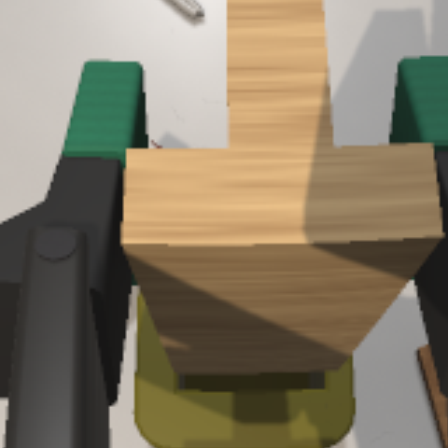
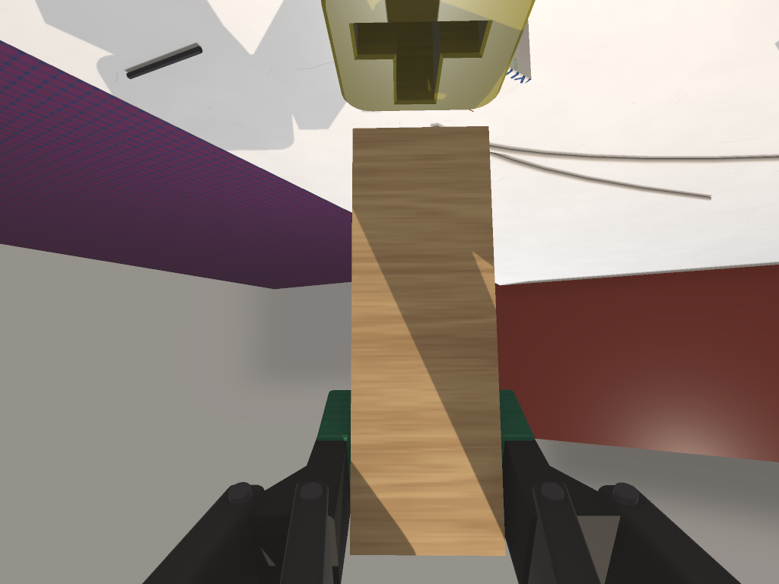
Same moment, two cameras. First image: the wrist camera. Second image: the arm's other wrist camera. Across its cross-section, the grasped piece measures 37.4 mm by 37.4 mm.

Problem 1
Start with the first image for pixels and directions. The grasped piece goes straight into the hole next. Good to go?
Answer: Yes. It's lined up and straight, so push it straight in.
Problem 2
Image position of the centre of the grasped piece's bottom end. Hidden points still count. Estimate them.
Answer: [255, 297]
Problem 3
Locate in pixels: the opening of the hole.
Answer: [250, 322]
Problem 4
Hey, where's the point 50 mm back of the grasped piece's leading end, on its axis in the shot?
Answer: [263, 238]
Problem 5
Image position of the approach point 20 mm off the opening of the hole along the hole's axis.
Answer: [252, 306]
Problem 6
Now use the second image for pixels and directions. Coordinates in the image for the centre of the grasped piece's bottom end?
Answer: [417, 157]
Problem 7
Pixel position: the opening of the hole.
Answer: [417, 68]
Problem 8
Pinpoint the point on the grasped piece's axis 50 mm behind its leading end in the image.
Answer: [419, 314]
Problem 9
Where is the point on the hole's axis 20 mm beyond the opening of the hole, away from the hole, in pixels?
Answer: [418, 126]
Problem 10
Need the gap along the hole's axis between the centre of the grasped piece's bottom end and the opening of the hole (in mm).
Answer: 30.7 mm
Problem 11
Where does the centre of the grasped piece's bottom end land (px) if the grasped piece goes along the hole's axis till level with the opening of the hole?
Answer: [416, 69]
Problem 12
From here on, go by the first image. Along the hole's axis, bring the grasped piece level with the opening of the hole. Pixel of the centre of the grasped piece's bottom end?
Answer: [252, 321]
